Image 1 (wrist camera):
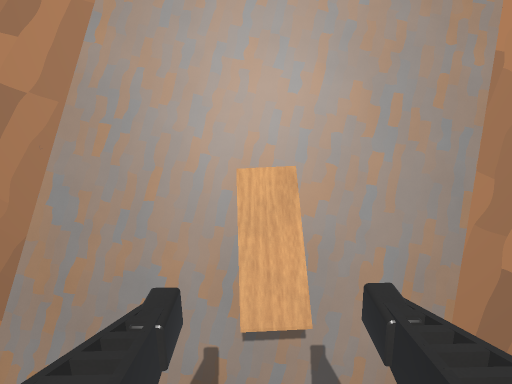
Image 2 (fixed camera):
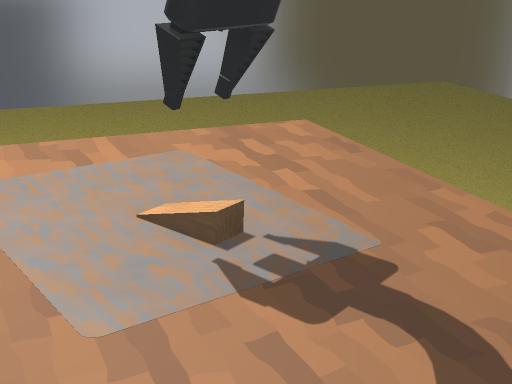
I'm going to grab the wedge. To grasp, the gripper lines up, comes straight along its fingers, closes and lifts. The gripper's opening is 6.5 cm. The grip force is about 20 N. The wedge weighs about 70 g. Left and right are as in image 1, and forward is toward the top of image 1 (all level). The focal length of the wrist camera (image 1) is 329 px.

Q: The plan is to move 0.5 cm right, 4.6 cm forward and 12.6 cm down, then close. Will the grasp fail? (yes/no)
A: yes

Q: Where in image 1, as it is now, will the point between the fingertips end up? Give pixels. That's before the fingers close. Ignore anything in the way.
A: [272, 201]

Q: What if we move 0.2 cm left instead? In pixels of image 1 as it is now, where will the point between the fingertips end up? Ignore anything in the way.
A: [265, 304]

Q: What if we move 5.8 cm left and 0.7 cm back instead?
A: [110, 325]

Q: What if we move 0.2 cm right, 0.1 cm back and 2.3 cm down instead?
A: [274, 293]

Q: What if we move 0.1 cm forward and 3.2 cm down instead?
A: [268, 284]

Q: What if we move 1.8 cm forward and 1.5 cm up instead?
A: [273, 258]

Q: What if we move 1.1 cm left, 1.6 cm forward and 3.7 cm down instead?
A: [246, 251]
